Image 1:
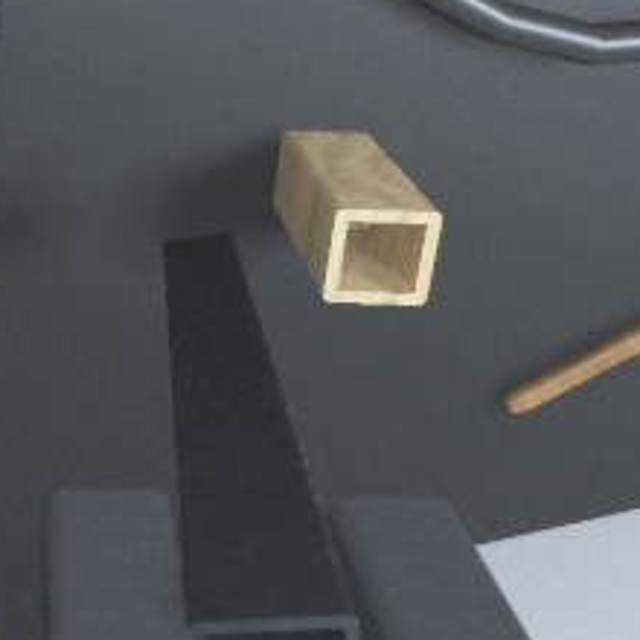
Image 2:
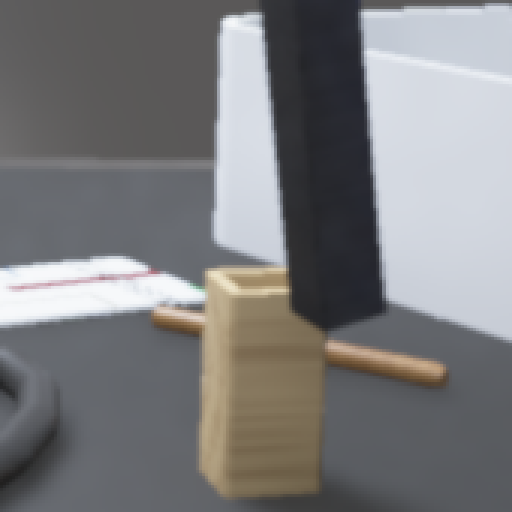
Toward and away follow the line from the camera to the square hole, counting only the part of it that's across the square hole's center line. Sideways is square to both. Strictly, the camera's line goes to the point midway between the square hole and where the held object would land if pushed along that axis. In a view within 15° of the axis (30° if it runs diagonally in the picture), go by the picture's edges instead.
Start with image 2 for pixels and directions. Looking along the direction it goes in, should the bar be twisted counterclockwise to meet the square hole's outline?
No.
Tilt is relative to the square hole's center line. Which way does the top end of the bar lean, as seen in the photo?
Left
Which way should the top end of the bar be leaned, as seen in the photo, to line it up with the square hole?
Right
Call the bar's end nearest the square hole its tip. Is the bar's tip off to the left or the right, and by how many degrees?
The right, 7°
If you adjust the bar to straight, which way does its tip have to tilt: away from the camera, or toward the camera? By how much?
Toward the camera, 10 degrees
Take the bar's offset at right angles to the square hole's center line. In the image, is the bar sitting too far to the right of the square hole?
Yes
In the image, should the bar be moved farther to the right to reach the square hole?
No
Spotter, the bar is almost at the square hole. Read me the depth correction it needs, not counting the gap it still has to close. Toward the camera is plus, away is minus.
-23.3 mm
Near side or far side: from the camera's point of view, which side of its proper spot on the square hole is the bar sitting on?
Near side
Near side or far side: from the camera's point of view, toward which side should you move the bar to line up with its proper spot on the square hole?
Far side
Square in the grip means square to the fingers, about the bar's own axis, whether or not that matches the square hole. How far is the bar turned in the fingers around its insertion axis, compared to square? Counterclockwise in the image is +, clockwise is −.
11°
